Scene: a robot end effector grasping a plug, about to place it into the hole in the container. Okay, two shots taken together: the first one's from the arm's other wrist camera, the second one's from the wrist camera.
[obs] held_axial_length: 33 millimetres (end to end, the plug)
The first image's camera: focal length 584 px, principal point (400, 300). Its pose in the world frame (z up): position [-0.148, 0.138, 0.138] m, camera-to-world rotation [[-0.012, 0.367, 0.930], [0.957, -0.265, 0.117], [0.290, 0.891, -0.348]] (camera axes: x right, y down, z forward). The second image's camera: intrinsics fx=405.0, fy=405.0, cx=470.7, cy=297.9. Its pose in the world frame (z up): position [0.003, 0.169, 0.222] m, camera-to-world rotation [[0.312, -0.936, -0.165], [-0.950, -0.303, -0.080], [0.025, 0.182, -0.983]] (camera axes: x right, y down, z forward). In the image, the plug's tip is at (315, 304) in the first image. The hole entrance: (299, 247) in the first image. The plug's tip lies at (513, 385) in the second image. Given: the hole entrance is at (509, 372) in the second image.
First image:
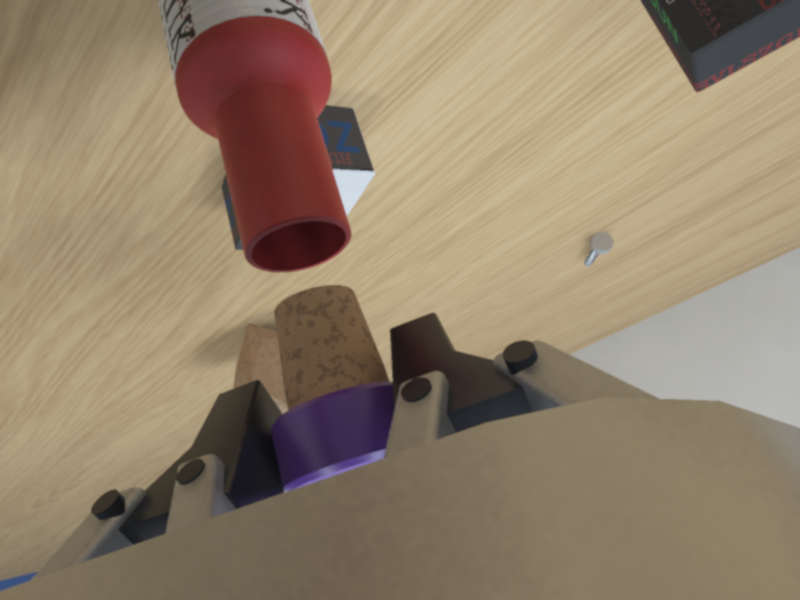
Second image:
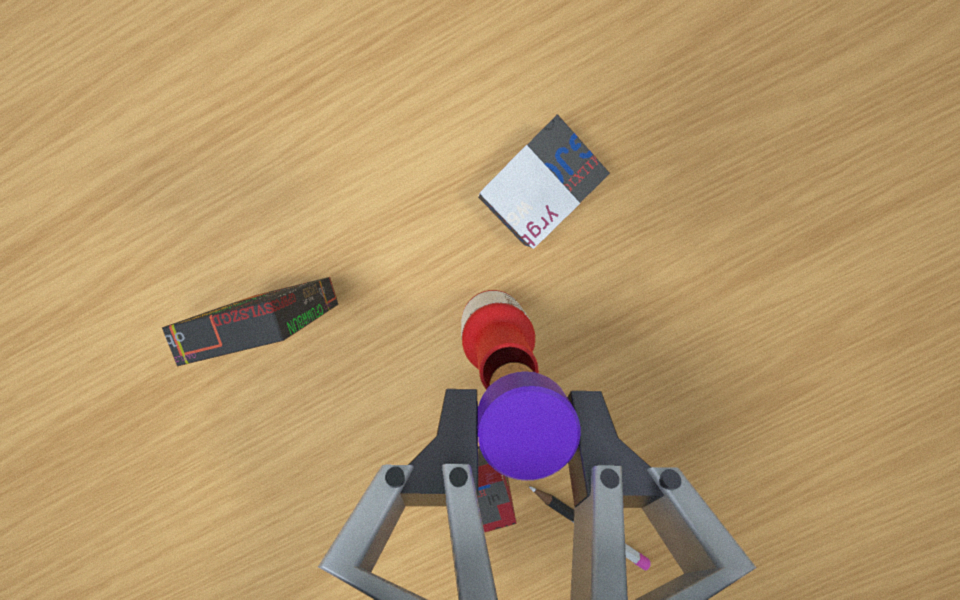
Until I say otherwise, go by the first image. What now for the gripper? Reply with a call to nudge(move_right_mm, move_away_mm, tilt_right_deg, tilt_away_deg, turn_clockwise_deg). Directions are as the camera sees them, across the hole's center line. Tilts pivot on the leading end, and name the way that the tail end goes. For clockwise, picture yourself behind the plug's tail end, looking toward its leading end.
nudge(0.0, -0.1, 0, 0, 0)
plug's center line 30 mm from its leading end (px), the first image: (355, 456)
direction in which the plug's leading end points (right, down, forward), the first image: [-0.29, -0.89, 0.35]
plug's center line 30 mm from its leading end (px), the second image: (528, 430)
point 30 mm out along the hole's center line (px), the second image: (521, 408)
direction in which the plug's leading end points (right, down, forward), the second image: [-0.02, -0.18, 0.98]
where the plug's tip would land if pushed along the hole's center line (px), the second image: (509, 371)
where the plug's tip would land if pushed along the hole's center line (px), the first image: (299, 247)
